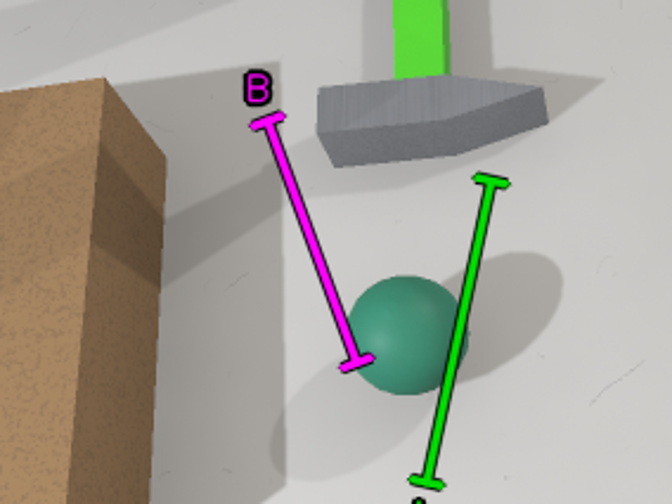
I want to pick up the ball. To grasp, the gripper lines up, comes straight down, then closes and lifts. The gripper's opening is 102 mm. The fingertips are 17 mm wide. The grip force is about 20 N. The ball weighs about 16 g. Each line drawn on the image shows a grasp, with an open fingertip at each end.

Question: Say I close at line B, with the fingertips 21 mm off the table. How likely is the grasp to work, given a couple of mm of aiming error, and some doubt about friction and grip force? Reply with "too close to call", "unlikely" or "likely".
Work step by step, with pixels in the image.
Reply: Open fingertips: (267, 120) and (356, 362)
Way in: a finger hits the ball at (371, 336).
Answer: unlikely
